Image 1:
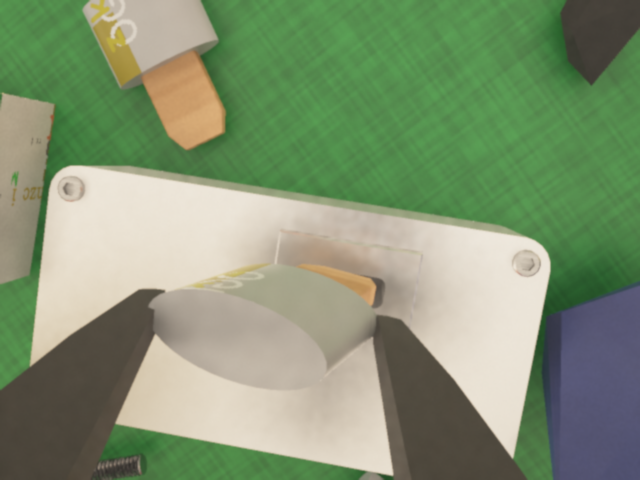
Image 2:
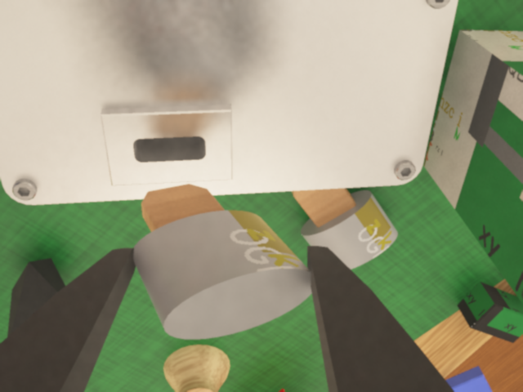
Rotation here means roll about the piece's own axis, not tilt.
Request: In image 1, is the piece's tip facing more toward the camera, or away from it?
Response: away

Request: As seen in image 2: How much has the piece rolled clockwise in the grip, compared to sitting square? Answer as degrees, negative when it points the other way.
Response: 2

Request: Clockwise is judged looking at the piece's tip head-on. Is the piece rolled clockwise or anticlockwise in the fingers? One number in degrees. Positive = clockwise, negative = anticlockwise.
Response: -2
